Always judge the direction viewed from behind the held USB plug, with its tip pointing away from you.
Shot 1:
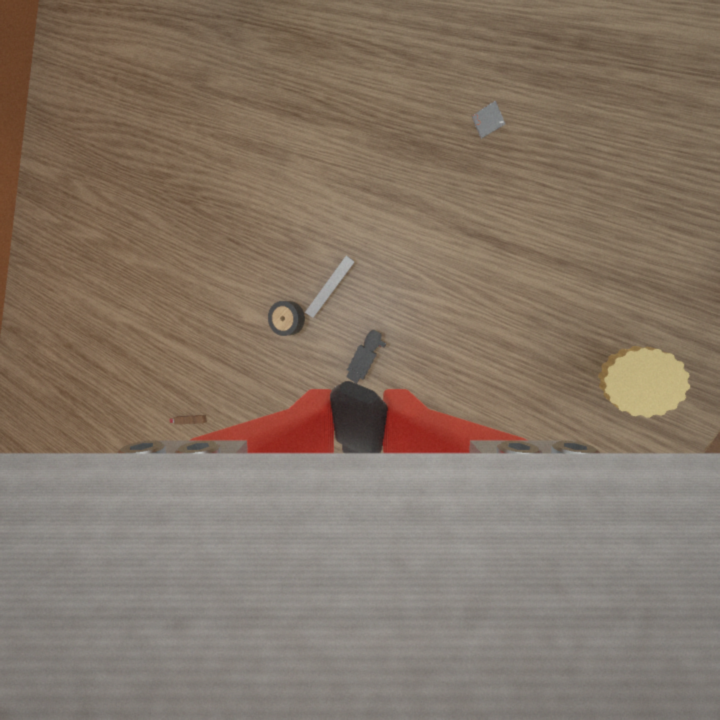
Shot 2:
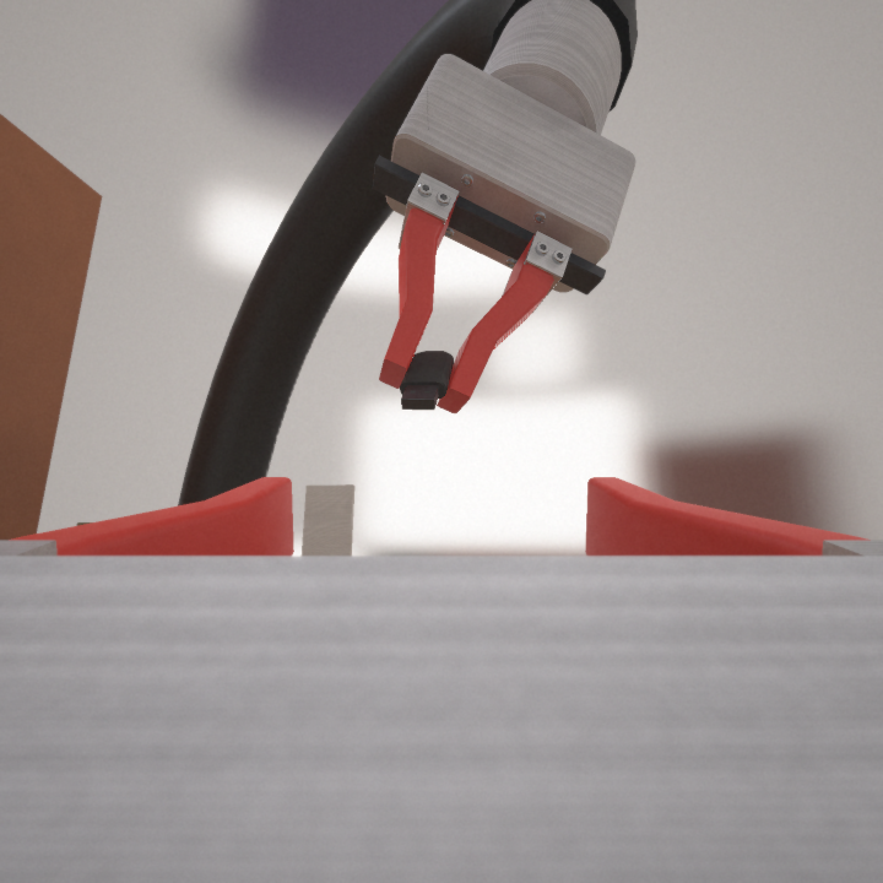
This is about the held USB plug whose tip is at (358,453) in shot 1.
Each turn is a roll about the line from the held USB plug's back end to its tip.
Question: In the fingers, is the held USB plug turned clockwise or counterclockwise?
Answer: Clockwise
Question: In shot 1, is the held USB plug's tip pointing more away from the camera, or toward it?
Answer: Away
